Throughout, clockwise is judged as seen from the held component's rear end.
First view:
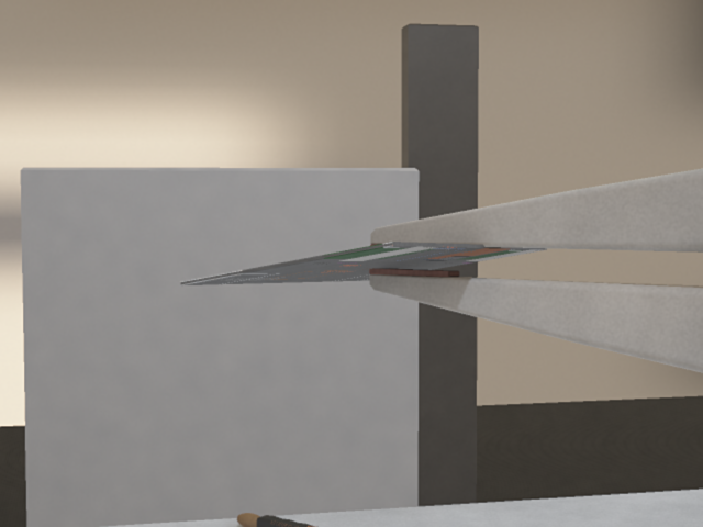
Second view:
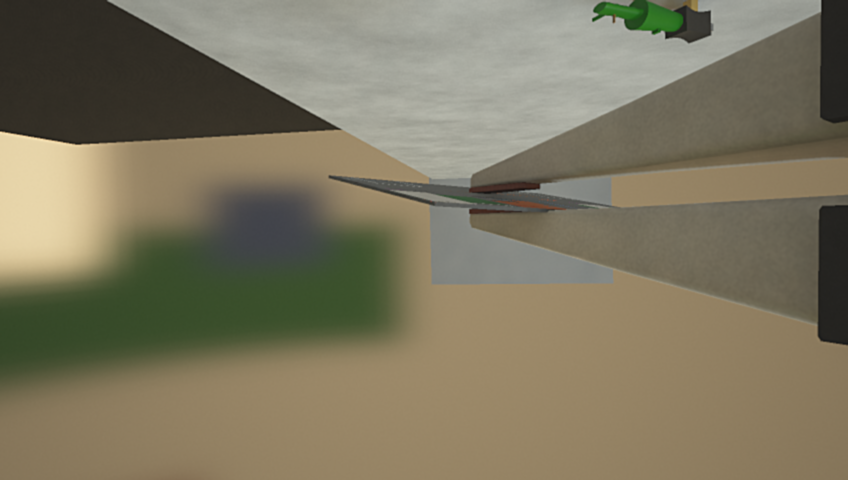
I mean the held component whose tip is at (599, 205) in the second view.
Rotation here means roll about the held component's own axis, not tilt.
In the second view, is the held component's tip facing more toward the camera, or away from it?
away
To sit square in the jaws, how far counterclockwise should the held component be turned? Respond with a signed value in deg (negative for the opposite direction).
10.7
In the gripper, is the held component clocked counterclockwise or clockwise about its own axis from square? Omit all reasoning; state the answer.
clockwise
